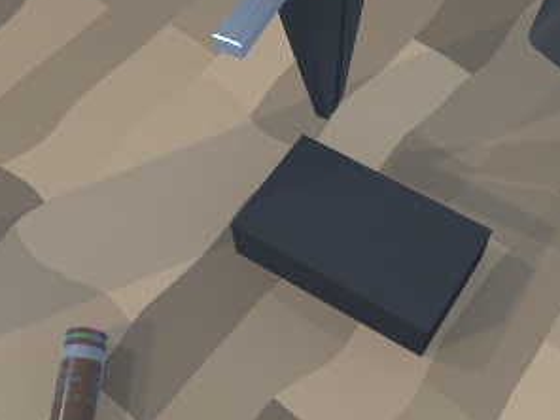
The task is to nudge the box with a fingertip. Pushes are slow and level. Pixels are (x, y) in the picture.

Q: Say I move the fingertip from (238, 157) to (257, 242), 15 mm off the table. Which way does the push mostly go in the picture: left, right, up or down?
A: down

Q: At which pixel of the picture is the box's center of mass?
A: (359, 241)

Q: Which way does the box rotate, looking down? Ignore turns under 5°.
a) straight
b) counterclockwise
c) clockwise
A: b
